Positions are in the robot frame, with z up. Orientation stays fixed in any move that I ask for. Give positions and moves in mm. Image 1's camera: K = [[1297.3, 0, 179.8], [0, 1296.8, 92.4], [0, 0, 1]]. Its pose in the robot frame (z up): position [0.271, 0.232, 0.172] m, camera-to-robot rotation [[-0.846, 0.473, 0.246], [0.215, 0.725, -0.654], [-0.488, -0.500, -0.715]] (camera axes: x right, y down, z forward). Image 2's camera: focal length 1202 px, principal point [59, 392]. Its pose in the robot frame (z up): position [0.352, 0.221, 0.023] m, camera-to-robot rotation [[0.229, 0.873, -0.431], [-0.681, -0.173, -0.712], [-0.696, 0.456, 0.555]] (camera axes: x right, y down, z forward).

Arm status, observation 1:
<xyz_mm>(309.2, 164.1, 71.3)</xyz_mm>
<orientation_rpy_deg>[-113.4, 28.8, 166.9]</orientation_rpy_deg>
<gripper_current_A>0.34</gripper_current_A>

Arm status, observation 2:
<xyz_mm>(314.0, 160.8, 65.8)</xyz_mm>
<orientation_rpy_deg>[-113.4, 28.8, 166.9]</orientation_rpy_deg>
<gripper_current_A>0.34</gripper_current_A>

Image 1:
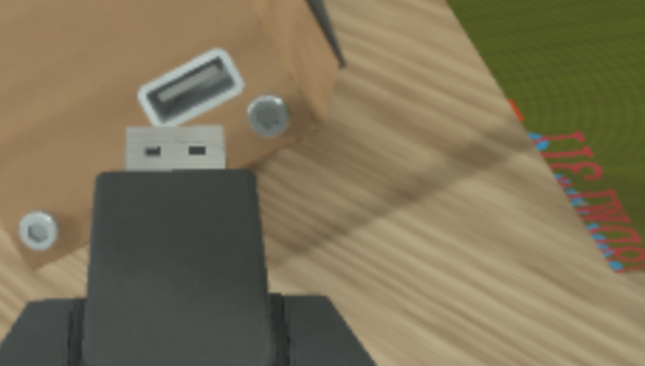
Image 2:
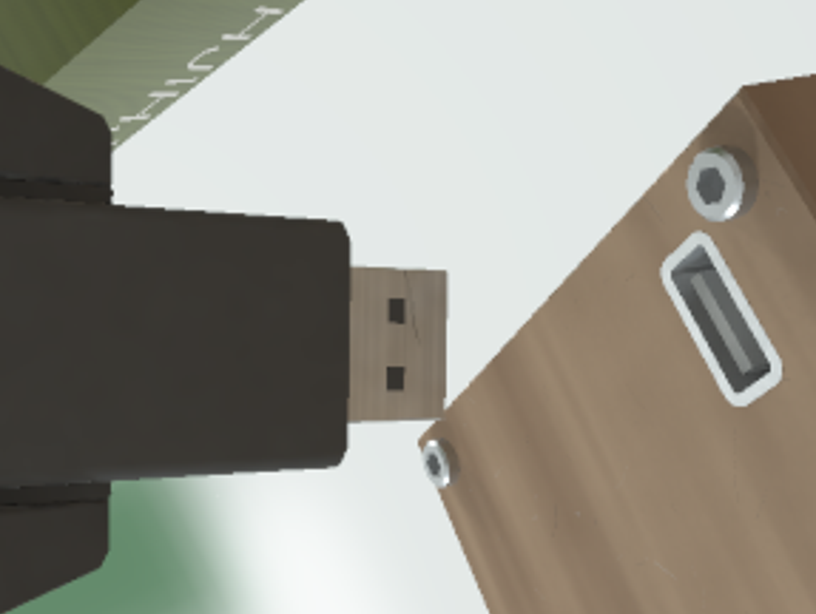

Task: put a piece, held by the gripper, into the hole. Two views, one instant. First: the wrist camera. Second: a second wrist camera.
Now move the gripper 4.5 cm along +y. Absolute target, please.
(314.0, 205.8, 65.8)
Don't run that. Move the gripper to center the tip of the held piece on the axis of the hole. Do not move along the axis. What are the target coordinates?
(316.6, 160.2, 66.4)
